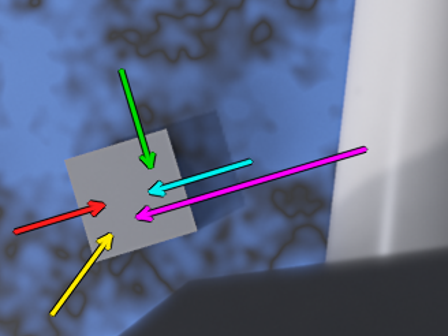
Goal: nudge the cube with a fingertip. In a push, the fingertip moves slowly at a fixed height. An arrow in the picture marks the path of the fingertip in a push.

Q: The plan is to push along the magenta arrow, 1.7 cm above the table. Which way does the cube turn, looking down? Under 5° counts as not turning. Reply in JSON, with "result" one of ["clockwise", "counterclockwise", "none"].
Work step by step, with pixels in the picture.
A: The push goes from (364, 149) to (138, 216).
In the picture, it goes mostly left.
The center of mass is at (133, 196).
The push's line passes below the center of mass.
Pushing left, below the center of mass, turns it clockwise.
Answer: {"result": "clockwise"}
